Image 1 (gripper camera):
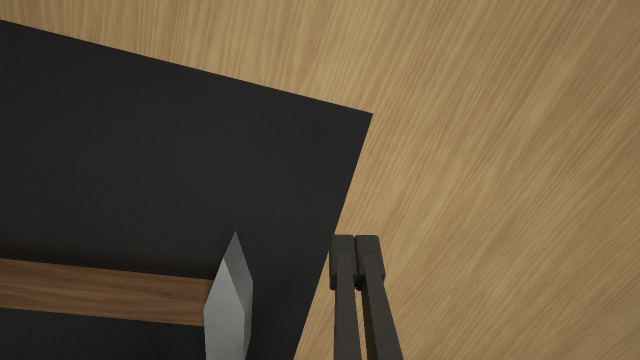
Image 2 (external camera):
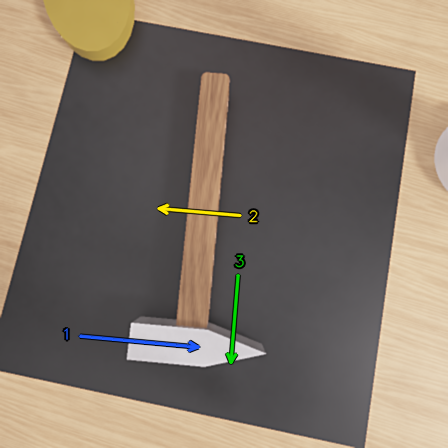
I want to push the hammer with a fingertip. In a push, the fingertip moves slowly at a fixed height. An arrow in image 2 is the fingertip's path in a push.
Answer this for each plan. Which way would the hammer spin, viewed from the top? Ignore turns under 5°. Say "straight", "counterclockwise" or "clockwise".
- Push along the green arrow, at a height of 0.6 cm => clockwise
